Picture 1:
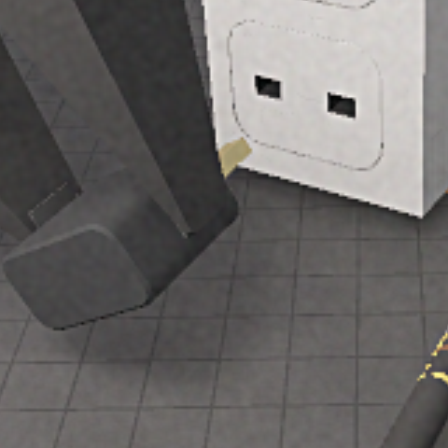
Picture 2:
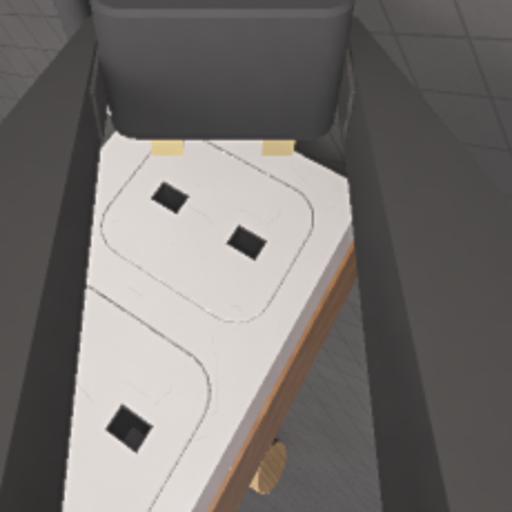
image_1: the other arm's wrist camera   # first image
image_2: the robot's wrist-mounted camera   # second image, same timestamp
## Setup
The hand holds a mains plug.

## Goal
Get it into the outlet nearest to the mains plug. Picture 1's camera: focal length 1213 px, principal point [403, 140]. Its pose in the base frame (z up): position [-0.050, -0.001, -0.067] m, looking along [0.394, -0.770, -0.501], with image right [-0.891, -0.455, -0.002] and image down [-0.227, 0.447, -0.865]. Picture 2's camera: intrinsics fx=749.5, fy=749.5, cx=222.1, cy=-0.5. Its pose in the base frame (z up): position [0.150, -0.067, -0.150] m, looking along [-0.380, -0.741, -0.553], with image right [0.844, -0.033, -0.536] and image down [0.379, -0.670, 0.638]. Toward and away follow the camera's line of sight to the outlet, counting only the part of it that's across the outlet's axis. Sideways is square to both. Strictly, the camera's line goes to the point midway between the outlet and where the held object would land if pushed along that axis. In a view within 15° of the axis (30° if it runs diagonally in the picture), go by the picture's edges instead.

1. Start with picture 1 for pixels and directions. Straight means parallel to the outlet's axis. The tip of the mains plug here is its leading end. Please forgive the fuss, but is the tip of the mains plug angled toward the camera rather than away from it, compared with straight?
Yes

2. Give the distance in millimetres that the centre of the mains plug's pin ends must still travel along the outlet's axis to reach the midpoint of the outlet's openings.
35.1 mm

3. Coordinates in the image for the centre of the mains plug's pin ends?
[210, 158]

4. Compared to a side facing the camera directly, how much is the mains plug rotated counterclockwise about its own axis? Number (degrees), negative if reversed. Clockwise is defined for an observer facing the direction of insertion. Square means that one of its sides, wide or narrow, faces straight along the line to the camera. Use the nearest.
-14

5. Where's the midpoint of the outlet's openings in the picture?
[304, 96]

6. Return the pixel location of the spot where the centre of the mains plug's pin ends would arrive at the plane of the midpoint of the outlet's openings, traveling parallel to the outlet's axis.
[288, 96]

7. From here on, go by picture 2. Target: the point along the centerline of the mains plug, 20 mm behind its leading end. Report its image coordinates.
[222, 87]

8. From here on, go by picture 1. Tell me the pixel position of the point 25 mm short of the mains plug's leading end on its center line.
[146, 215]

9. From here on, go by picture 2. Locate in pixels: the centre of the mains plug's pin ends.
[222, 148]

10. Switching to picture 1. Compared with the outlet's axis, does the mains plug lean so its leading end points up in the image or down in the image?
up

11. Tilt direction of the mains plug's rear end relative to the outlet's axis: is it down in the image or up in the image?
down

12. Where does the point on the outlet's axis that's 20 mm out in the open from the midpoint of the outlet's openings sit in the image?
[262, 130]

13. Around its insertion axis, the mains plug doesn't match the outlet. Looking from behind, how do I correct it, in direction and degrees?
Clockwise by 32°

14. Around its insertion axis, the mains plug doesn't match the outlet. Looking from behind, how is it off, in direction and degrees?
Counter-clockwise by 32°

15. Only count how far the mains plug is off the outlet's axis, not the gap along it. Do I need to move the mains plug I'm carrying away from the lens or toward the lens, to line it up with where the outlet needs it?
I need to move it toward the lens.

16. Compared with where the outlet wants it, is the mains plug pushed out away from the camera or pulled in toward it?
Pushed out

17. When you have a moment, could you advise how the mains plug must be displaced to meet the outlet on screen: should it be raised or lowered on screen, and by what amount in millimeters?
Lowered, 2.7 mm

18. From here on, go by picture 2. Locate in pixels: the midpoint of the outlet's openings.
[207, 219]

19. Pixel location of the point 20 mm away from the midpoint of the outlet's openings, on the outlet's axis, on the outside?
[203, 178]

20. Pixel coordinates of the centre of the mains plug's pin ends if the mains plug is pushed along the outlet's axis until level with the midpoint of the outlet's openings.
[227, 225]

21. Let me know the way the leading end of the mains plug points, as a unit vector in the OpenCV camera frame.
[0.00, 0.71, 0.71]

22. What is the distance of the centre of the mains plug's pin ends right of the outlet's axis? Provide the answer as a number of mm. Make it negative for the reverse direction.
4.6

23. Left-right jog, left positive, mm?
4.6 mm
